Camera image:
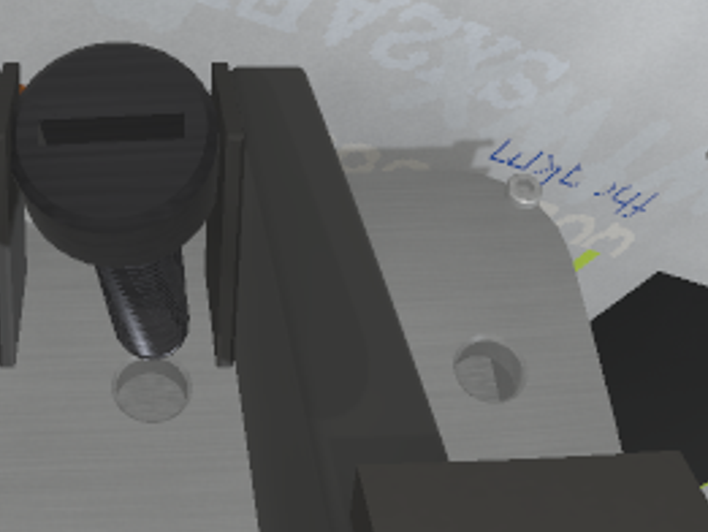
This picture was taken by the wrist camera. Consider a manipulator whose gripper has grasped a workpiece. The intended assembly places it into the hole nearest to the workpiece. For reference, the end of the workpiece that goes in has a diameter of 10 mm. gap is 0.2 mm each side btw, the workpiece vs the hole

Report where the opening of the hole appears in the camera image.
(151, 386)
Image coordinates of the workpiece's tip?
(152, 324)
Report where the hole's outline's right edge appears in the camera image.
(187, 388)
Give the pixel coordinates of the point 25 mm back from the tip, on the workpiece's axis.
(138, 258)
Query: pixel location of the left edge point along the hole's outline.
(115, 384)
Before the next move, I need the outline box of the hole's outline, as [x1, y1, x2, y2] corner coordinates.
[116, 355, 187, 418]
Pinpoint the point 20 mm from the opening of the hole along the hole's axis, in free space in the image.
(155, 315)
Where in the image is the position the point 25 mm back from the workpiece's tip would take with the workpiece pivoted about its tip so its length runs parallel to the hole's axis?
(157, 214)
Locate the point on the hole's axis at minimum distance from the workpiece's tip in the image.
(155, 321)
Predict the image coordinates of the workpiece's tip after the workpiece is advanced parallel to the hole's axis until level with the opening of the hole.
(148, 390)
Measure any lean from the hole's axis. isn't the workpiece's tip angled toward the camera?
no
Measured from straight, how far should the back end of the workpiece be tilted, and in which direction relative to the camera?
13°, away from the camera
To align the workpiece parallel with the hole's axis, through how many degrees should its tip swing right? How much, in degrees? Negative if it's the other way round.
-4
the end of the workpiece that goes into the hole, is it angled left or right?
right
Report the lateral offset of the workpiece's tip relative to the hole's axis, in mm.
1
